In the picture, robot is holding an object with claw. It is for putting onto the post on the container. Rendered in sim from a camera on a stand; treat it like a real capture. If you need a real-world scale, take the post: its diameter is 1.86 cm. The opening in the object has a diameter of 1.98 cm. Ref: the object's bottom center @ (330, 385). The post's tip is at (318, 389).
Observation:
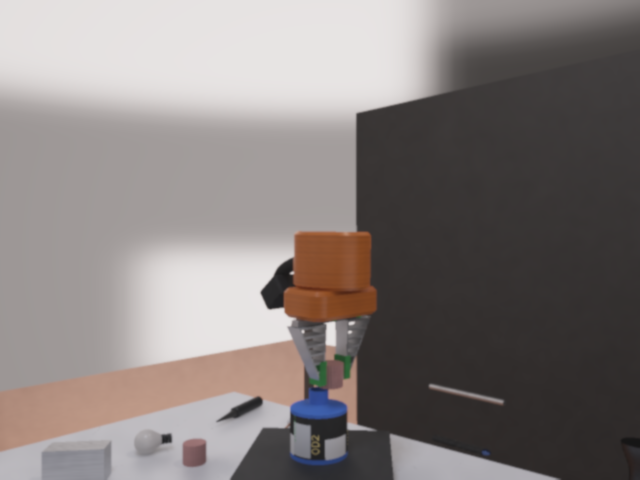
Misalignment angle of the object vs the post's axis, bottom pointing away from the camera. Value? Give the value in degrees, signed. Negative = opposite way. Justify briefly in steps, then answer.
If it were straight, the object would be seen about 76° from end-on
It's seen about 73° from end-on
Its rear end leans 76 - 73 = 3° toward the camera, so its bottom points away from the camera
So: 3

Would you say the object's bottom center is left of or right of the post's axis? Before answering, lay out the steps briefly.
Bottom at (330, 385), post at (318, 389)
Gap along the axis ≈ 2.5 mm
Pushed straight on, it lands at (330, 388)
Its miss has a component of 11.5 px right
Scale that way ≈ 1.06 px/mm
Offset = 11.5 / 1.06 = 10.8 mm
So: right
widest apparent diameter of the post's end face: 20 px
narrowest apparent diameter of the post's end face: 5 px
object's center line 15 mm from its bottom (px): (330, 369)
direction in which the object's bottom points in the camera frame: [-0.01, 1.00, 0.03]
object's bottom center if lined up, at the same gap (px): (318, 386)
